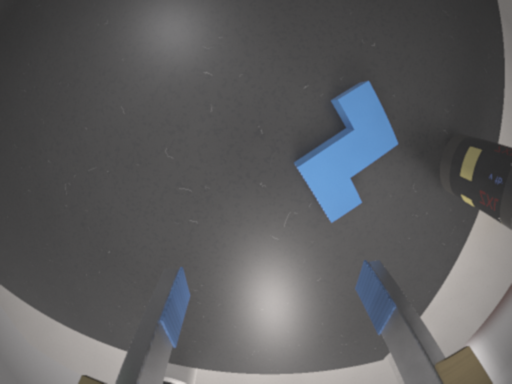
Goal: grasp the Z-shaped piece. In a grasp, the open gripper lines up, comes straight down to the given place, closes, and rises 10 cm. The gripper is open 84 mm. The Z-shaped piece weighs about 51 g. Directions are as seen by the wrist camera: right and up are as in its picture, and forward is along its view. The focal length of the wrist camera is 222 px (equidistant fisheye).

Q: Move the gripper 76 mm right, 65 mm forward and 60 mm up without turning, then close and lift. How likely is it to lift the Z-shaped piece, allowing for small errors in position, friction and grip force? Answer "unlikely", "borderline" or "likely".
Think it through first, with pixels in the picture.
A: Open fingertips: [314, 168] and [403, 169]
Their height above the table: 8 mm
Way in: a finger hits the Z-shaped piece at [314, 182].
Answer: unlikely
